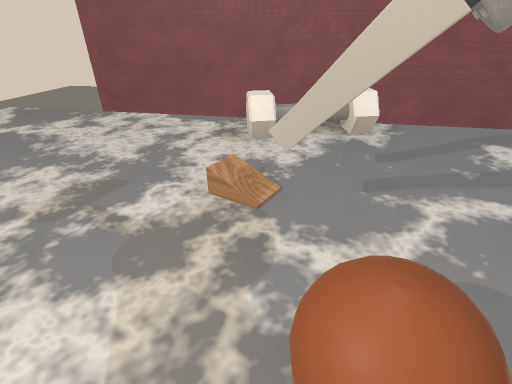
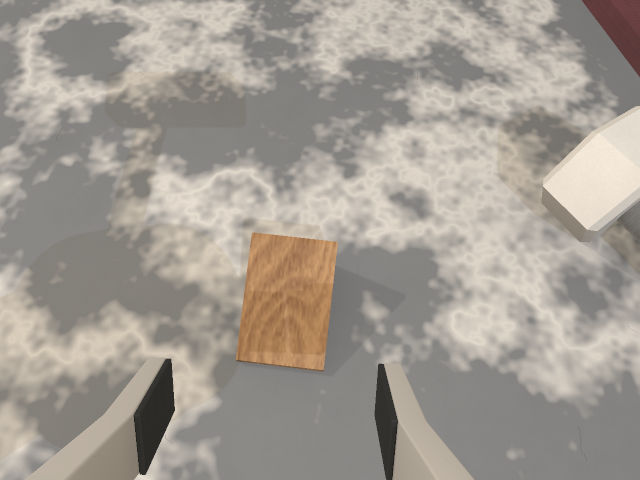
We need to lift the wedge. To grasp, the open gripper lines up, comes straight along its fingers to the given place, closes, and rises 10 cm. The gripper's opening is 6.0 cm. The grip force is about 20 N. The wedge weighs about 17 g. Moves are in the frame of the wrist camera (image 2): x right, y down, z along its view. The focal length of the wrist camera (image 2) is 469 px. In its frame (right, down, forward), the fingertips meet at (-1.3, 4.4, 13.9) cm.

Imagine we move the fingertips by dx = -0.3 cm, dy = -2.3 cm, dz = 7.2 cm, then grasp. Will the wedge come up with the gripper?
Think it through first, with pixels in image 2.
Open fingertips: (216, 283) and (350, 287)
Their height above the table: 1.2 cm
Way in: clear.
The fingers overlap it by 1.0 cm from their tips.
Width at the pads: 3.9 cm
Once gripped, the pads press on it about 5° from head-on.
Weight: about 17 g
Center of mass: (289, 290)
The pads can hold that.
Answer: Yes.
